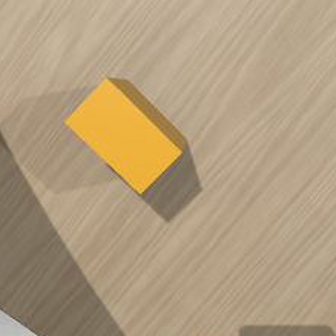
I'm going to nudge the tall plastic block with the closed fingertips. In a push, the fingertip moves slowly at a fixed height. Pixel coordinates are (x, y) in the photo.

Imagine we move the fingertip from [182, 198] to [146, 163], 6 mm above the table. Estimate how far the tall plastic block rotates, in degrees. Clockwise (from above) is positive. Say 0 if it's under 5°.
33
